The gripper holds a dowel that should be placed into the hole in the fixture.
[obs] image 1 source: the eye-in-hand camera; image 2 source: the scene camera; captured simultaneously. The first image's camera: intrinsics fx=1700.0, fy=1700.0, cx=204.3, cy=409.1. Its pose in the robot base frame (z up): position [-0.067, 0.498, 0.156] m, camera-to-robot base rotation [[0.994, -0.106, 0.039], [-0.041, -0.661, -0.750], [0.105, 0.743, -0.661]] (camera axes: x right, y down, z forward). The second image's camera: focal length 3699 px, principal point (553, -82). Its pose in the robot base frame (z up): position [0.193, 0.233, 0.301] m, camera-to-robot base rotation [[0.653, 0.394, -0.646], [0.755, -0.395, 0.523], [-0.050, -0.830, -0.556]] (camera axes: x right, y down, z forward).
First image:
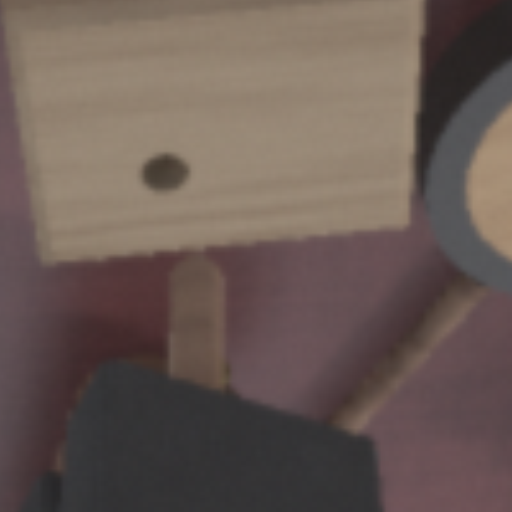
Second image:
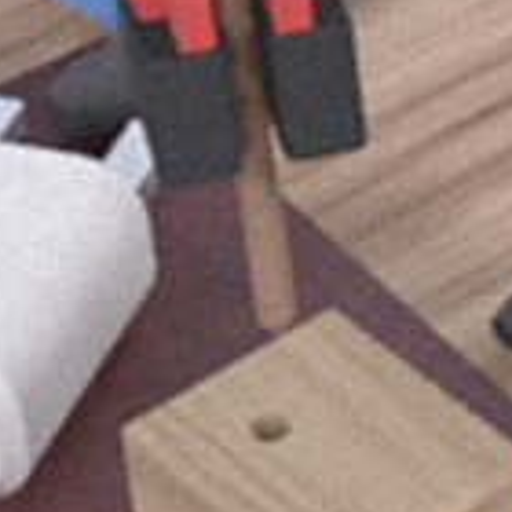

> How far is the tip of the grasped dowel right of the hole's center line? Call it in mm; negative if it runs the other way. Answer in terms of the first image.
1.7
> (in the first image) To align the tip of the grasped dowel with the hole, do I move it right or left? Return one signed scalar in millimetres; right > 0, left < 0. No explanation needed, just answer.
-1.7
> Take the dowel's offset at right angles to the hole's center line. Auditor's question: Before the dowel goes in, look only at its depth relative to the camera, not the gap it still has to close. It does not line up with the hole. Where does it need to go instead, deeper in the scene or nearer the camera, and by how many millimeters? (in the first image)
Deeper in the scene, 1.5 mm
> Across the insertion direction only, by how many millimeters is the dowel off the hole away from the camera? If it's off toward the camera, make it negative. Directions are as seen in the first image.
-1.5 mm
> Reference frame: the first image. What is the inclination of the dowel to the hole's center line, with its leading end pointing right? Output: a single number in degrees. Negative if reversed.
6
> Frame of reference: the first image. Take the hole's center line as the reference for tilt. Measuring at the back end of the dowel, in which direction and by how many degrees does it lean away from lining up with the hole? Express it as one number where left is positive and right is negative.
+6°
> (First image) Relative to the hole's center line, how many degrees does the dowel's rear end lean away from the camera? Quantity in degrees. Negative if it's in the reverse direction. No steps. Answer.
-3
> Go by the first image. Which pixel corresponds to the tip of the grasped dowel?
(196, 256)
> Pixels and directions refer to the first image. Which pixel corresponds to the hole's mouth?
(164, 173)
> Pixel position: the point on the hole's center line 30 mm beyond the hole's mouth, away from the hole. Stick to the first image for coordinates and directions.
(198, 418)
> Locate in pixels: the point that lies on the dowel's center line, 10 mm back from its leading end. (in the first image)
(196, 338)
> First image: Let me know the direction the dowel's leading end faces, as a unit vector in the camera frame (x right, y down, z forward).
[0.00, -0.72, 0.69]
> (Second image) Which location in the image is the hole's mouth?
(270, 428)
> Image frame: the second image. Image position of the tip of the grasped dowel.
(280, 335)
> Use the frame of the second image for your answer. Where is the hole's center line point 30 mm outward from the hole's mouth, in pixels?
(243, 208)
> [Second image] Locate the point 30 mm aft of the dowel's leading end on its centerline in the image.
(244, 90)
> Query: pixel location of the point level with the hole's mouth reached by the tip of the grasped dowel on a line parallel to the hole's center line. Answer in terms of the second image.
(291, 428)
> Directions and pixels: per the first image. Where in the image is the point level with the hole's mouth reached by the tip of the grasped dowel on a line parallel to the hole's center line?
(181, 158)
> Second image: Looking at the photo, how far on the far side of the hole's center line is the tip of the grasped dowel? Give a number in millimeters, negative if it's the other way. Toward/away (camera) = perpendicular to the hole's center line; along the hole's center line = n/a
-0.6
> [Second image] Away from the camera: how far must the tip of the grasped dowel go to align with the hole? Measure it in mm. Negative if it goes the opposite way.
0.6
